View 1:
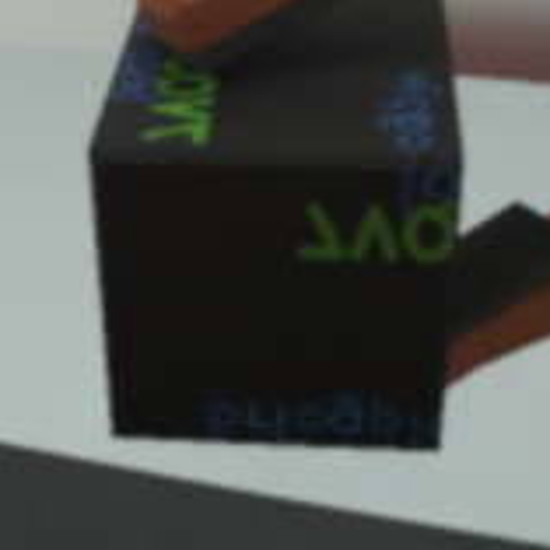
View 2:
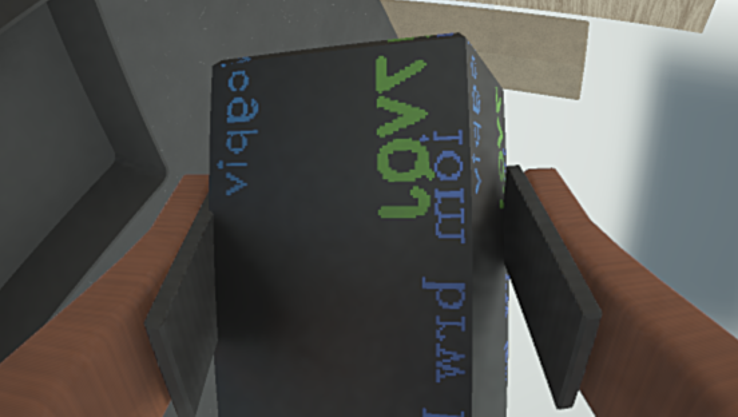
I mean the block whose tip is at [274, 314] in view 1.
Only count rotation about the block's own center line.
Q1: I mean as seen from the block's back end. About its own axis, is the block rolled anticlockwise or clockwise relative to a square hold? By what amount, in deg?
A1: 21 degrees anticlockwise

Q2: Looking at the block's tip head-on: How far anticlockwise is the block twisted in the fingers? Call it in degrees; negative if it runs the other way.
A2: -21

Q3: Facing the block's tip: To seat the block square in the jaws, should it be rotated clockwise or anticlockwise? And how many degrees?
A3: 21 degrees anticlockwise

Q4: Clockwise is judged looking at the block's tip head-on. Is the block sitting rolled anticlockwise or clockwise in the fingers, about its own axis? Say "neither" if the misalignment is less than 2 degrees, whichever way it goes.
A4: clockwise
